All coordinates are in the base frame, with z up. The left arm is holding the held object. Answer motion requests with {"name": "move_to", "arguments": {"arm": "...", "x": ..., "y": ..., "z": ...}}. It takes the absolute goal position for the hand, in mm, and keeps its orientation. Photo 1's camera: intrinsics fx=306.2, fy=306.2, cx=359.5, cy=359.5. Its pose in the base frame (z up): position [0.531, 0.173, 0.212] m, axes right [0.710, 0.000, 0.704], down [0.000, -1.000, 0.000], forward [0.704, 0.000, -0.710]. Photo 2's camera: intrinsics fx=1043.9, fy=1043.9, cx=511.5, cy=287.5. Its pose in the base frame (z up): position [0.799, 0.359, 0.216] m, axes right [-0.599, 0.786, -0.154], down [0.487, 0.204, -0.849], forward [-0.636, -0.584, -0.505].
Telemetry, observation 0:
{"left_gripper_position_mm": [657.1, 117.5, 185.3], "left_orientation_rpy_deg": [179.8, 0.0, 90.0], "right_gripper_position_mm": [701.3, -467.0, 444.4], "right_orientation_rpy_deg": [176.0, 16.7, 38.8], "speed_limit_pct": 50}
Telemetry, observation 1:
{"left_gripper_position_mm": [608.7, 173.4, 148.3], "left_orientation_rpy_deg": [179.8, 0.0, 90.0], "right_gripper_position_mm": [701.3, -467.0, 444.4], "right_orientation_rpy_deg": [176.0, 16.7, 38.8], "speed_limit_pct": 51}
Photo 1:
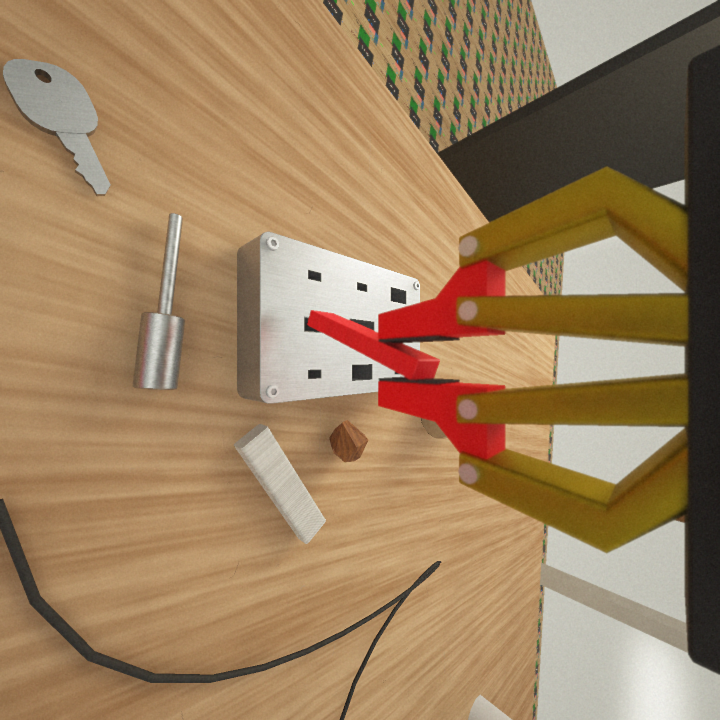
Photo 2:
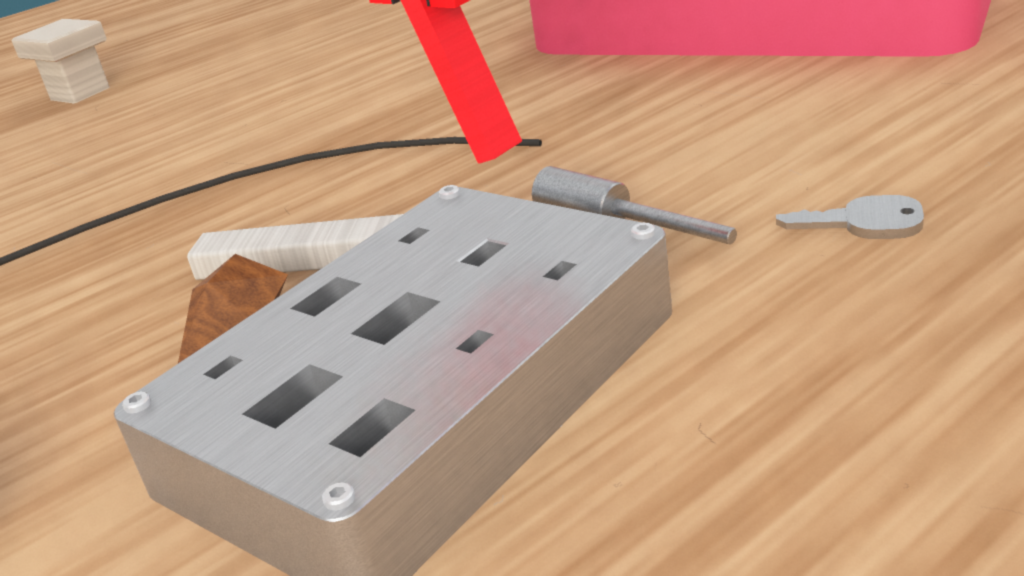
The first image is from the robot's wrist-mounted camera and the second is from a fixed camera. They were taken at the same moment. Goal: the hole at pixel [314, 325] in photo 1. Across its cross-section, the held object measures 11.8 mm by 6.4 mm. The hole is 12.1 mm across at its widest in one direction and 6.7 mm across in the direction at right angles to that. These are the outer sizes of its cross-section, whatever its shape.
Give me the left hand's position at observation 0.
[657.1, 117.5, 185.3]
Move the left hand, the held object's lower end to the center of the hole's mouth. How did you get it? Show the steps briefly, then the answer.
Now at [608.7, 173.4, 148.3]
Move by [13.8, 0.2, -22.4]
x: 608.7 + 13.8 = 622.5
y: 173.4 + 0.2 = 173.6
z: 148.3 - 22.4 = 125.9
=> {"name": "move_to", "arguments": {"arm": "left", "x": 622.5, "y": 173.6, "z": 125.9}}
